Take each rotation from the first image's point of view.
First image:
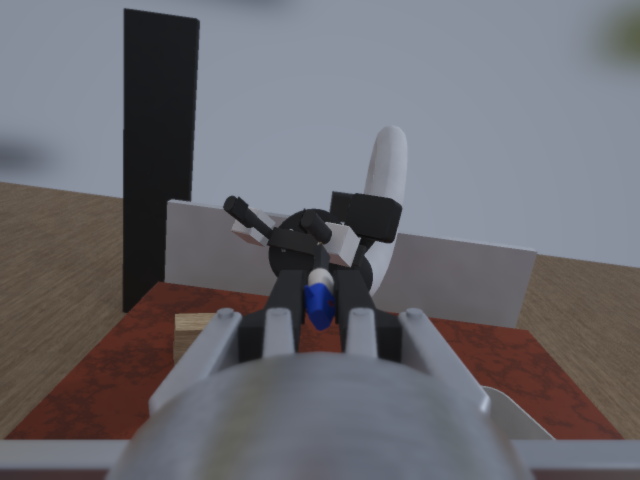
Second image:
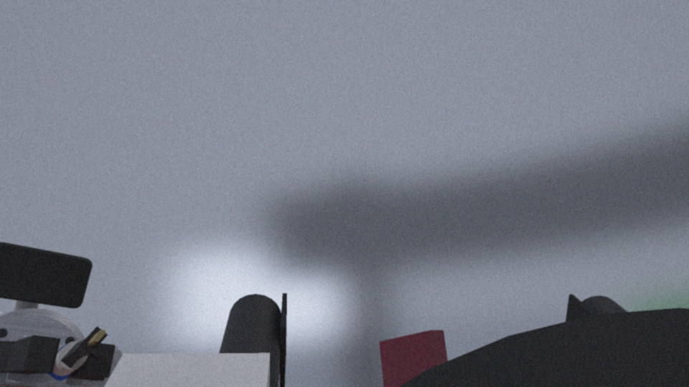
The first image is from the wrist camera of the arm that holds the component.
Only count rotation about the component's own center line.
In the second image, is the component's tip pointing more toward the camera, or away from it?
toward
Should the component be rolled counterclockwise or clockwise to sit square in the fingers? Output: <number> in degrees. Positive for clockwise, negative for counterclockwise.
32
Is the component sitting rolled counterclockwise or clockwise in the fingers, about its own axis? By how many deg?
32° counterclockwise
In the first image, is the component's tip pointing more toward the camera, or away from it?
away
